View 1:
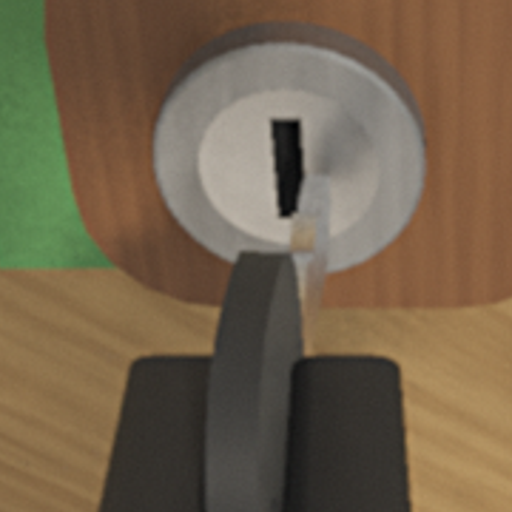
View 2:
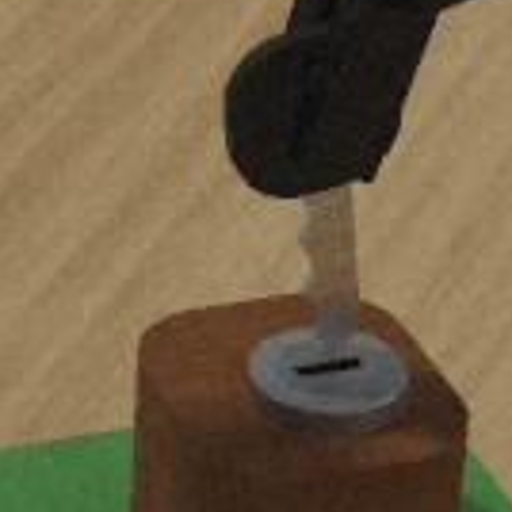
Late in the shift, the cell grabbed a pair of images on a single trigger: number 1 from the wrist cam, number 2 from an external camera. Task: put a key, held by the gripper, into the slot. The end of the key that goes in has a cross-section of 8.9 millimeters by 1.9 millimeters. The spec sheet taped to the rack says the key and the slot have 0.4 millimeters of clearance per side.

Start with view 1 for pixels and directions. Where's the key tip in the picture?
(319, 190)
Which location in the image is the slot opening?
(289, 169)
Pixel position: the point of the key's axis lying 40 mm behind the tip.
(262, 465)
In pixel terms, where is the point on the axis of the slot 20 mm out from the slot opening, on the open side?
(270, 317)
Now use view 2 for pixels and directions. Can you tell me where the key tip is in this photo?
(329, 348)
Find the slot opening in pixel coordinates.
(328, 367)
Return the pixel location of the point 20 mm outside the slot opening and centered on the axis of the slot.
(338, 243)
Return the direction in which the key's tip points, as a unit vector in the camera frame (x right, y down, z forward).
[0.07, 0.84, 0.55]
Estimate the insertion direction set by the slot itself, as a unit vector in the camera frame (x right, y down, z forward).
[-0.05, 0.88, 0.48]
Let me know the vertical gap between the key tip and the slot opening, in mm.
1.4 mm
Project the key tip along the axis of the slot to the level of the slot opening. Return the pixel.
(329, 357)
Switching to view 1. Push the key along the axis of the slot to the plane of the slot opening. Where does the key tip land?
(320, 180)
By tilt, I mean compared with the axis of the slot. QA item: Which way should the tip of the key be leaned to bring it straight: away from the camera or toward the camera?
The tip should be leaned 8° toward the camera.
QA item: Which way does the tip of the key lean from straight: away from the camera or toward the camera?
The tip leans 8° away from the camera.
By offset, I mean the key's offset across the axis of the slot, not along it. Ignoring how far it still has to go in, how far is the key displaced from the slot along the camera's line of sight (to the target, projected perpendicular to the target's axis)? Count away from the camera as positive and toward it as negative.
+0.7 mm
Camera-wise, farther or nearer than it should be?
Farther
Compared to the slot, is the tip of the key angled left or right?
Right.
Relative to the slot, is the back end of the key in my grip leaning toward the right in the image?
No
